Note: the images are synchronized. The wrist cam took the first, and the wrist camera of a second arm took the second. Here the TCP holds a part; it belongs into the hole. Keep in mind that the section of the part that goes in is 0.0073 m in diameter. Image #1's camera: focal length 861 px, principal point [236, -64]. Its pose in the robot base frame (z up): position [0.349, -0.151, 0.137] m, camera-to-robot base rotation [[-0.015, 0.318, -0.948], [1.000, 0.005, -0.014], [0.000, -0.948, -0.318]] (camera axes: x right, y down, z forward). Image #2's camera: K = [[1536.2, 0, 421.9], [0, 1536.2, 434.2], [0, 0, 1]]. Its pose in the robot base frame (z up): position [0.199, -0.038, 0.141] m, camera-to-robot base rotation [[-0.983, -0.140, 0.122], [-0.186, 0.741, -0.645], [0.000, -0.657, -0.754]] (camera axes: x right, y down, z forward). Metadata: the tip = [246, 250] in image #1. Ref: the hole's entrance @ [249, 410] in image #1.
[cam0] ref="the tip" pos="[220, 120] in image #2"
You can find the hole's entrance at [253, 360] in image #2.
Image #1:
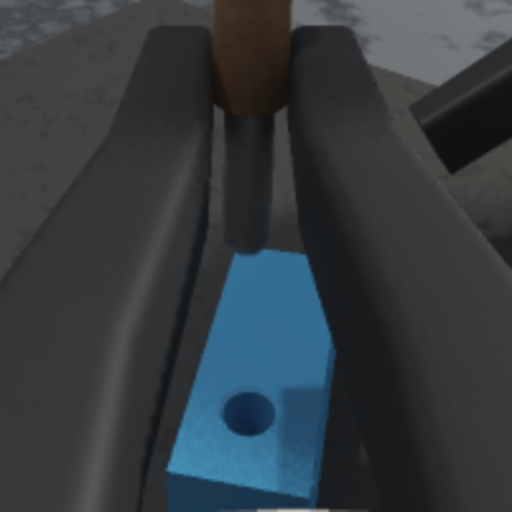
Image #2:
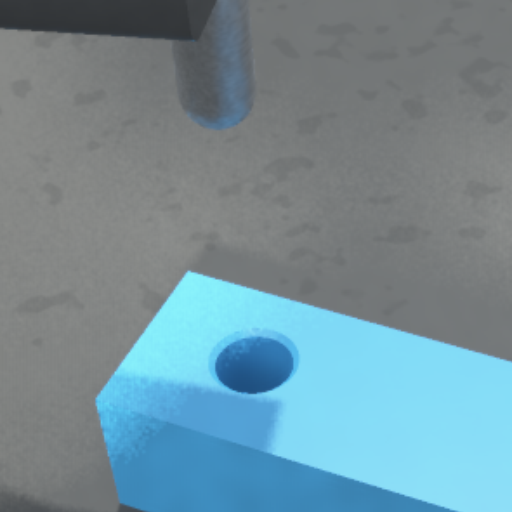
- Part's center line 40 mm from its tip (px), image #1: [252, 6]
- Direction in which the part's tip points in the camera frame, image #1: [-0.02, 0.95, 0.30]
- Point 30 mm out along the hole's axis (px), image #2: [228, 144]
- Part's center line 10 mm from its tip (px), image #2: [210, 32]
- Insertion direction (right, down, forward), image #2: [0.00, 0.66, 0.75]
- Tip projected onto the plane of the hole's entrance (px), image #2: [248, 355]
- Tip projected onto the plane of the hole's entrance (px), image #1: [245, 413]

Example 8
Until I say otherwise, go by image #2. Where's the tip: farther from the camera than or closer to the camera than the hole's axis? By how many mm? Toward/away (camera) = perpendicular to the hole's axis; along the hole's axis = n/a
Farther, 0.8 mm

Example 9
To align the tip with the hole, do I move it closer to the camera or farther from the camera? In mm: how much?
Closer, 0.8 mm

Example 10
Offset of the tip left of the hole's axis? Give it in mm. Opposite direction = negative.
+0.5

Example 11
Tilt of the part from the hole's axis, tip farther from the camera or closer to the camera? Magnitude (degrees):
Farther, 1°

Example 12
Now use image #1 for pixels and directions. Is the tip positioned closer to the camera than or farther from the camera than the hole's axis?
Closer
